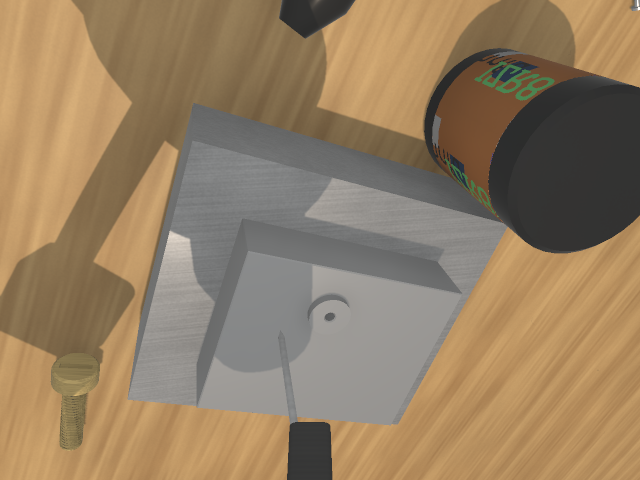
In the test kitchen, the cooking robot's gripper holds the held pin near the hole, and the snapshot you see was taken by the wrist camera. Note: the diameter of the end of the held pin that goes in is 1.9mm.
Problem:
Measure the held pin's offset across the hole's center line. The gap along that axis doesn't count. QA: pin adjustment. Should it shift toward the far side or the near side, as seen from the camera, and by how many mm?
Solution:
Far side, 7 mm

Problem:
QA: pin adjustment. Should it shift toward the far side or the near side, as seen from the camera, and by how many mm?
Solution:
Far side, 7 mm

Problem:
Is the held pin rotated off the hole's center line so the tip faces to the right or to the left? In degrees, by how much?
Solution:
Right, 3 degrees

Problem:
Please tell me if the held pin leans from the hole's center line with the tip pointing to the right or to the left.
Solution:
Right

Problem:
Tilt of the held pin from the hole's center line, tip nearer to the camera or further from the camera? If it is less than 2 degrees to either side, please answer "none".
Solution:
none

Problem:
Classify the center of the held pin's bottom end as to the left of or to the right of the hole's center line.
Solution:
Left

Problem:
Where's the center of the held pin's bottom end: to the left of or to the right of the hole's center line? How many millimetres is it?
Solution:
Left, 15 mm

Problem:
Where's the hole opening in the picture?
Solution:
(330, 317)

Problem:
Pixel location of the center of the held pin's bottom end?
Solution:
(280, 331)

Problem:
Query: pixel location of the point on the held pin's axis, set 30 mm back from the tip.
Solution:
(292, 413)

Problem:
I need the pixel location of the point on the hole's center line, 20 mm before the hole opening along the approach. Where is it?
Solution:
(346, 361)

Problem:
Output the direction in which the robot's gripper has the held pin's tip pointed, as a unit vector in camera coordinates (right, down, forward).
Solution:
[-0.16, -0.49, 0.86]

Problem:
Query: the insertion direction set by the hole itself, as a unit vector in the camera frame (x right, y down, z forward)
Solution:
[-0.20, -0.48, 0.86]

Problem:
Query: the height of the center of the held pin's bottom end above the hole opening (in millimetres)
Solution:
8 mm

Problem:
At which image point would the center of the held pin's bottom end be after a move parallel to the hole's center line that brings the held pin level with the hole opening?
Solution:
(276, 314)

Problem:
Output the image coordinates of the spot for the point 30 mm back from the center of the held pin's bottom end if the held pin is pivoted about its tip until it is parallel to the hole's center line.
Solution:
(298, 411)

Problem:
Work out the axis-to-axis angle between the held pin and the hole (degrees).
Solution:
3 degrees
